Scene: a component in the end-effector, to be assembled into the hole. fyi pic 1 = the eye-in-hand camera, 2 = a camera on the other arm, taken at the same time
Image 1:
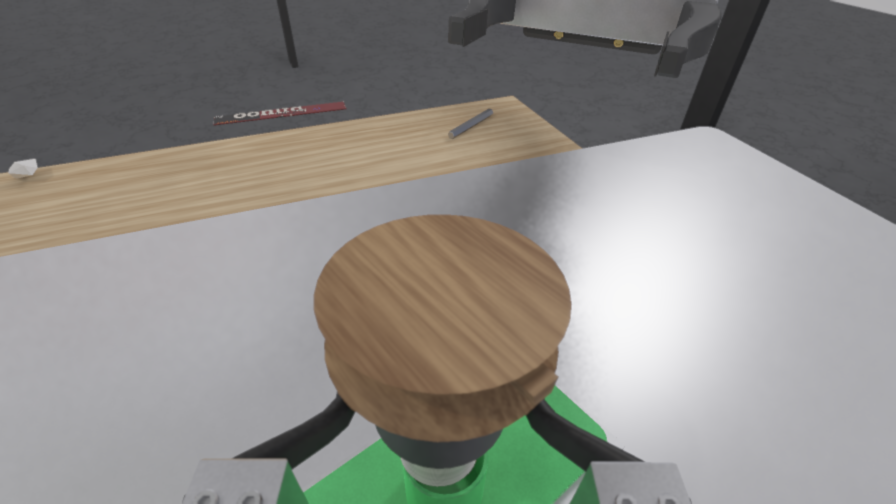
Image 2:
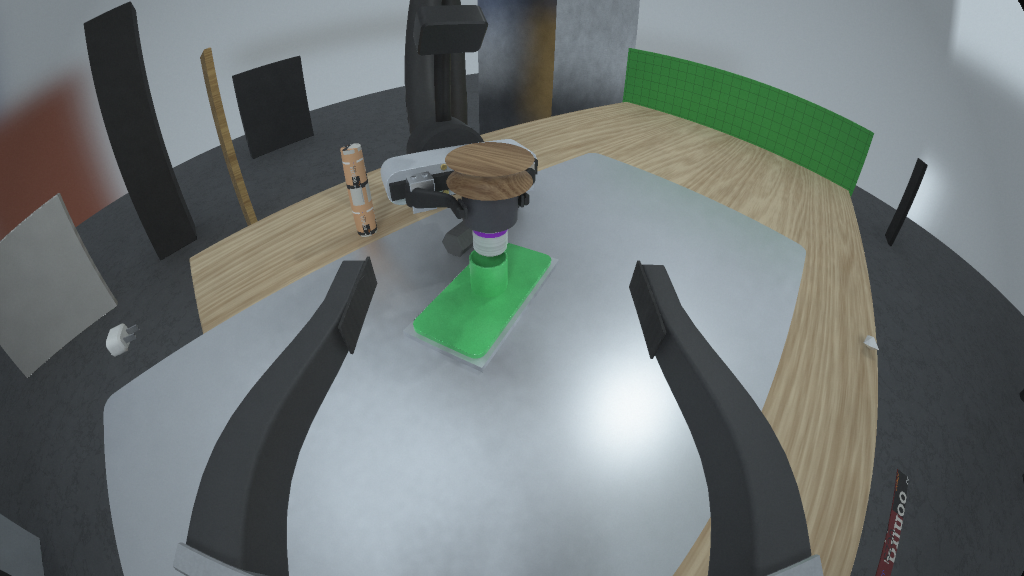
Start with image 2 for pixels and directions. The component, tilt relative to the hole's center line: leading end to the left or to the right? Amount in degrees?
0°
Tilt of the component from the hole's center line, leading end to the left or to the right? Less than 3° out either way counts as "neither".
neither
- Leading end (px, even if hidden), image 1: (438, 447)
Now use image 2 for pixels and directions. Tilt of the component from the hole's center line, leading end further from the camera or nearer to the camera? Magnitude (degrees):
Further, 2°
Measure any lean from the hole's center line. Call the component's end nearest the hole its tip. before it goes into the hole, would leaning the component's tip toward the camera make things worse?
no
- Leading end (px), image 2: (490, 246)
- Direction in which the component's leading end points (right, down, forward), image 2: [-0.01, 0.72, 0.69]
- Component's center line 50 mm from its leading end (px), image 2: (489, 183)
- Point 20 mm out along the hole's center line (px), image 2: (487, 233)
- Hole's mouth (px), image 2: (488, 256)
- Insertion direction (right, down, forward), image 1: [-0.02, 0.76, 0.65]
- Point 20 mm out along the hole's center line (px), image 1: (446, 421)
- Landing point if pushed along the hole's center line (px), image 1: (438, 458)
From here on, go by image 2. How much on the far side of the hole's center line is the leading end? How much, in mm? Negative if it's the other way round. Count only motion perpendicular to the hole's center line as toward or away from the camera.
2.4
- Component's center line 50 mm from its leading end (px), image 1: (441, 341)
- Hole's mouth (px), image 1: (445, 452)
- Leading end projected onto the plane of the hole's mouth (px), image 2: (490, 254)
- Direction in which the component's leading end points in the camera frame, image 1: [-0.03, 0.78, 0.62]
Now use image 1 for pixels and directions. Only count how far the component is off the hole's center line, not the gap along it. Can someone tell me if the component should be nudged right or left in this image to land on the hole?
It should be nudged right.
